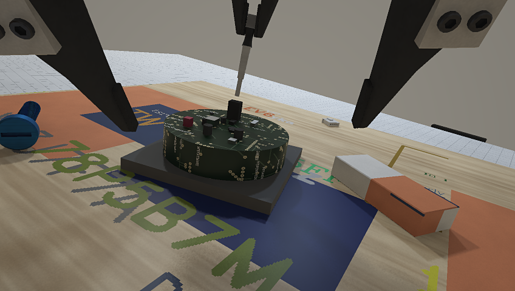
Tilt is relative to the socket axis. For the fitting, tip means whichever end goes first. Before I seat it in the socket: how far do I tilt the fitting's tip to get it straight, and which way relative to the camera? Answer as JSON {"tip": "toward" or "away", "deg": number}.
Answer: {"tip": "away", "deg": 11.2}

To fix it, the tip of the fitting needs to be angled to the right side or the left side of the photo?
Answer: It needs to be angled to the right side.

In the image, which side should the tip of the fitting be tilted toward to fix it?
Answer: Right

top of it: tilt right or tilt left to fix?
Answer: left
